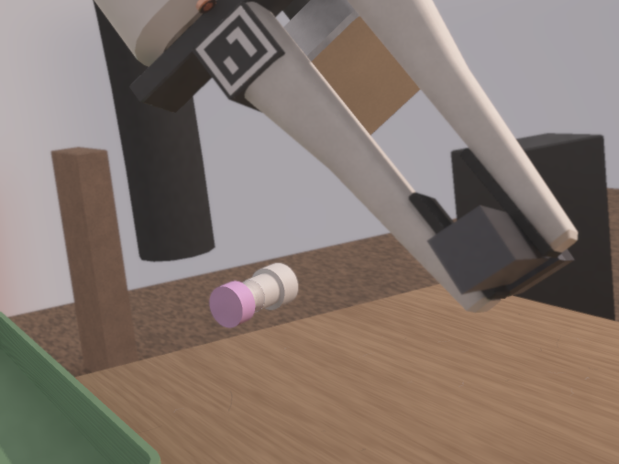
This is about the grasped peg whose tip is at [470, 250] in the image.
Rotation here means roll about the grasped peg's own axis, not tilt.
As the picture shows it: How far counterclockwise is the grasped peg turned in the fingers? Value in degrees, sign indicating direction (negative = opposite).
-6
